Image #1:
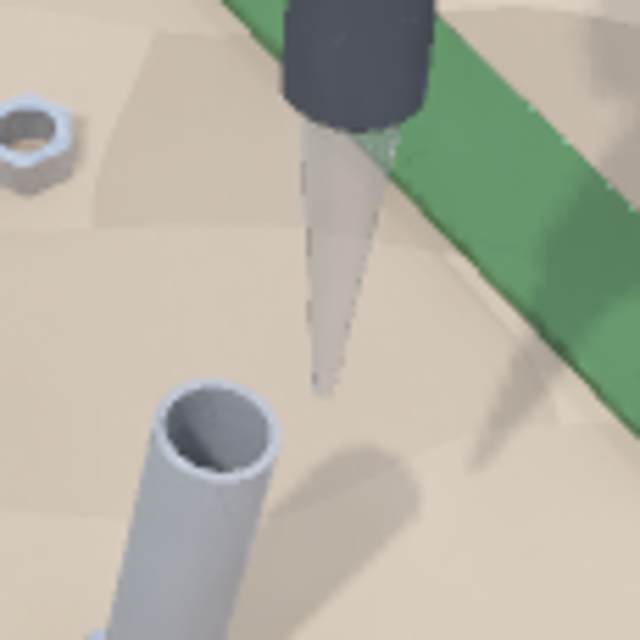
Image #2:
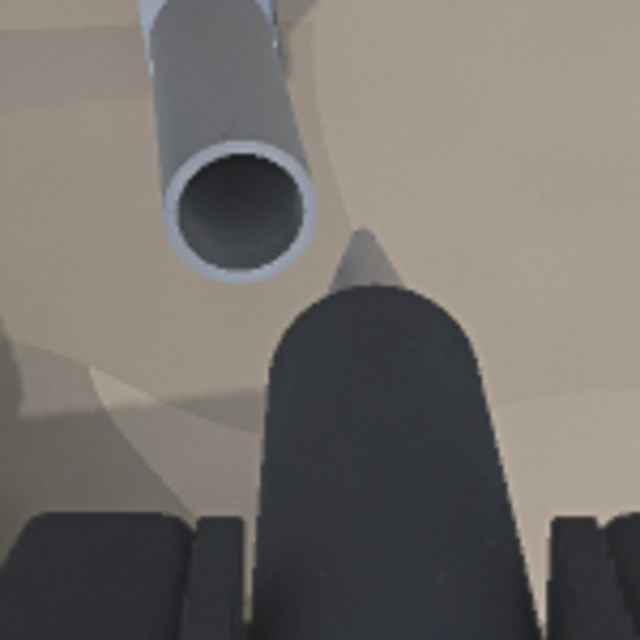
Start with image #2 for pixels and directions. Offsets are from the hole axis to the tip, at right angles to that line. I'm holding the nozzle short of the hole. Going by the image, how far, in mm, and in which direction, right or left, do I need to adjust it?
10 mm, left

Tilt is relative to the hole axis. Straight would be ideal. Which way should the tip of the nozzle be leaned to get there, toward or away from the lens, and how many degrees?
Toward the lens, 11°

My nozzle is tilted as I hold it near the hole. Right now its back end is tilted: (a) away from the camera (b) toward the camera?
b

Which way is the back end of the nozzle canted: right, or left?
It's canted left.

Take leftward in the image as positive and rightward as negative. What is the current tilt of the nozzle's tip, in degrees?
-4°
